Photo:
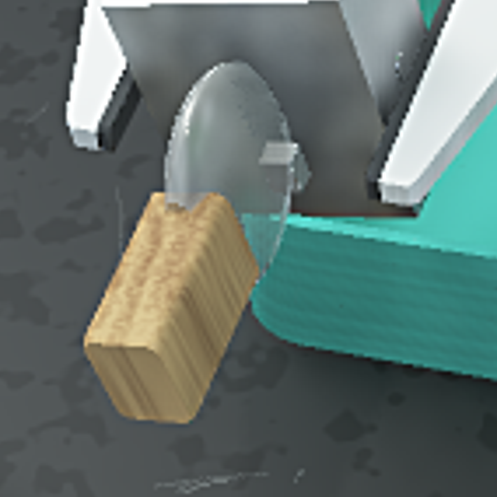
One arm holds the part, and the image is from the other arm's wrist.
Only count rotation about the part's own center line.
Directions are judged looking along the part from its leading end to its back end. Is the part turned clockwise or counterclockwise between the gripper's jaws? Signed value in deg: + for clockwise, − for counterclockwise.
-12
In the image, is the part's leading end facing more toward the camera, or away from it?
toward
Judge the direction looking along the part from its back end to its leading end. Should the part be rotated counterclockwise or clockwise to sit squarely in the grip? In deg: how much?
12 deg counterclockwise
